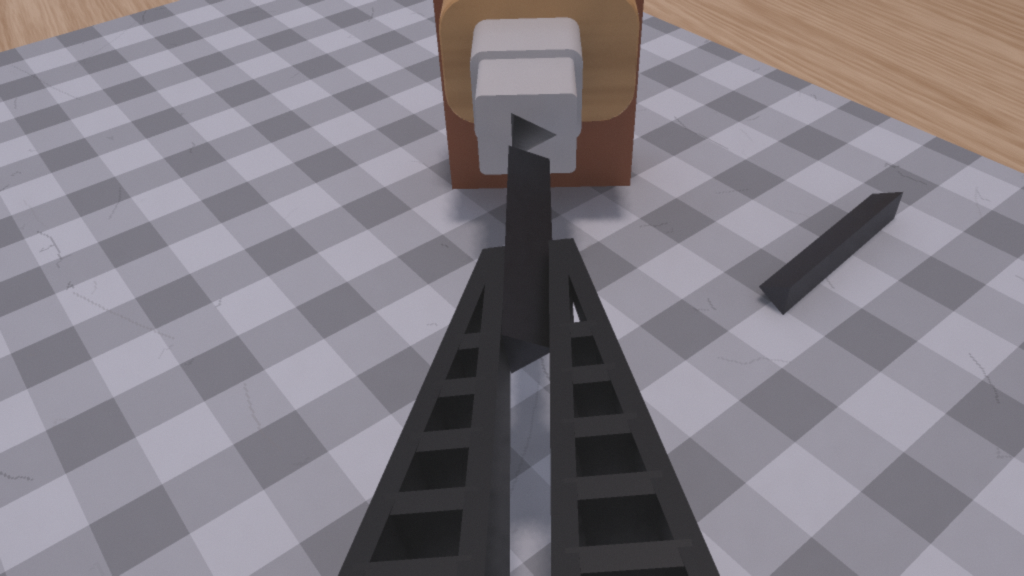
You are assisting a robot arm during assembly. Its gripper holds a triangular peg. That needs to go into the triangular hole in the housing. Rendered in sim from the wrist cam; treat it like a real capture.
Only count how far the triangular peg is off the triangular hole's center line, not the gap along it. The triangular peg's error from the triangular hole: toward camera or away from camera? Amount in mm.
Away from camera, 1.8 mm.

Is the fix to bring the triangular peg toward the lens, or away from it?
Toward the lens, 1.8 mm.

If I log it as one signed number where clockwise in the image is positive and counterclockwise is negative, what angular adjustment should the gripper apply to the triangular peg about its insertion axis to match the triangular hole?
7°
